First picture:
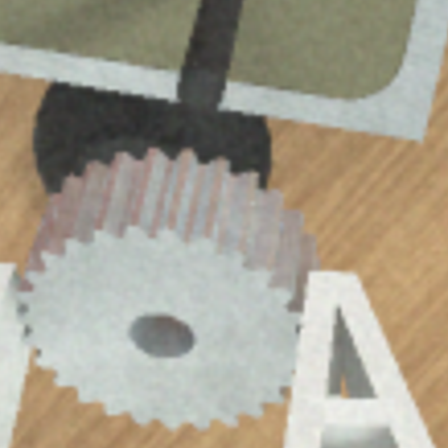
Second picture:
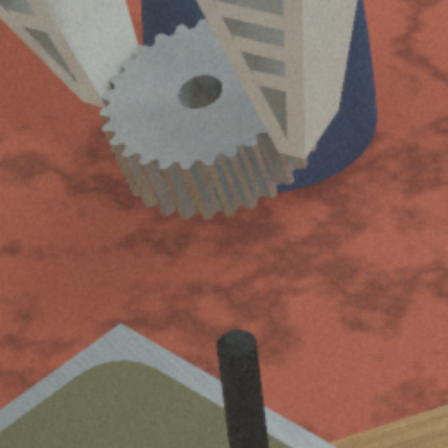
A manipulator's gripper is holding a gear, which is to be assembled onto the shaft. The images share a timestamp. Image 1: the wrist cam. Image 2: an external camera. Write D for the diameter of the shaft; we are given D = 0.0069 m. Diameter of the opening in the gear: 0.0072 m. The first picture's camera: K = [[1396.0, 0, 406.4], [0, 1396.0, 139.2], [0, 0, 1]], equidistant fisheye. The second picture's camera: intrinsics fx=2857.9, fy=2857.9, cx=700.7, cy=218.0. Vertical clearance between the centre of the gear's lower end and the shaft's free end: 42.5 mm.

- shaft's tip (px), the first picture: [199, 96]
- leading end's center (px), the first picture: [178, 257]
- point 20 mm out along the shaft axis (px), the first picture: [183, 163]
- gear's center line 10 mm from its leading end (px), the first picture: [165, 321]
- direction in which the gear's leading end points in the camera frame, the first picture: [0.03, -0.64, 0.77]
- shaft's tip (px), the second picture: [235, 336]
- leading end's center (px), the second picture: [220, 143]
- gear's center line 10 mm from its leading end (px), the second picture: [203, 101]
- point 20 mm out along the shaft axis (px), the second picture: [224, 246]
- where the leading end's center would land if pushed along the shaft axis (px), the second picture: [244, 340]
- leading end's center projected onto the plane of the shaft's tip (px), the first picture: [212, 96]

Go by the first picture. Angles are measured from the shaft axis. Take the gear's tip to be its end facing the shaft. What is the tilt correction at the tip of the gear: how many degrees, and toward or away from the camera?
13° away from the camera

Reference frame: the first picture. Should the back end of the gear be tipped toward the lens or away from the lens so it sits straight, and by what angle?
Toward the lens, 13°

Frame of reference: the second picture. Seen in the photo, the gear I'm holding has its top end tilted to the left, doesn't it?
Yes
